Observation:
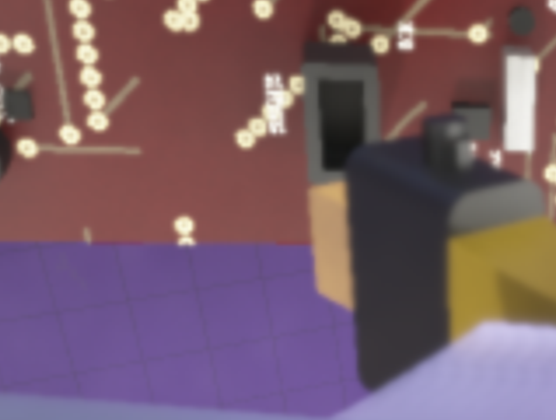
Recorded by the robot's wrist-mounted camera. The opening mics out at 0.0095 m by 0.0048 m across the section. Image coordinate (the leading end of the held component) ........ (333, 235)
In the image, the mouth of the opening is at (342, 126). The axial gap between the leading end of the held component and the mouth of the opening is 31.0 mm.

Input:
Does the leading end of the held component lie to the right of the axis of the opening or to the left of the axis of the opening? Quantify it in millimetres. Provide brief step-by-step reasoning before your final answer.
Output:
Tip at (333, 235), opening at (342, 126)
Gap along the axis ≈ 31.0 mm
Pushed straight in, it lands at (331, 136)
Its miss has a component of 11.4 px to the left
Scale that way ≈ 9.56 px/mm
Offset = 11.4 / 9.56 = 1.2 mm
Final answer: Left, 1.2 mm
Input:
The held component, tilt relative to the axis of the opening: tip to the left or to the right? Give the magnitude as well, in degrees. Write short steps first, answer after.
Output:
Tip at (333, 235)
20 mm back along its center line: (478, 307)
If it were straight, that would be at (334, 328)
The difference has a component of 146.2 px to the right
At about 13.34 px/mm, that's 146.2 / 13.34 = 11.0 mm
Its back end leans asin(11.0 / 20) = 33° that way, so its tip points to the left
Final answer: Left, 33°
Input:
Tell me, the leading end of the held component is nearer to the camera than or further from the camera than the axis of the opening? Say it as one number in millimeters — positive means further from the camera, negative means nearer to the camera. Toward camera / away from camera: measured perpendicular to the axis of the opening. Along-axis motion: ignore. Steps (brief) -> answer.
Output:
Tip at (333, 235), opening at (342, 126)
Gap along the axis ≈ 31.0 mm
Pushed straight in, it lands at (331, 136)
Its miss has a component of 10.3 px further from the camera
Scale that way ≈ 9.5 px/mm
Offset = 10.3 / 9.5 = 1.1 mm
Final answer: 1.1
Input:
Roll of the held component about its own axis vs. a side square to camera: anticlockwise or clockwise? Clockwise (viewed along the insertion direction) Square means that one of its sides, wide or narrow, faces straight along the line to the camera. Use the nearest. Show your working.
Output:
Across its tip, its midline runs from (329, 185) to (336, 282)
Square to the camera, that would run from (353, 188) to (312, 281)
So it's rolled about 33° anticlockwise
Final answer: Anticlockwise
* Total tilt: 33°
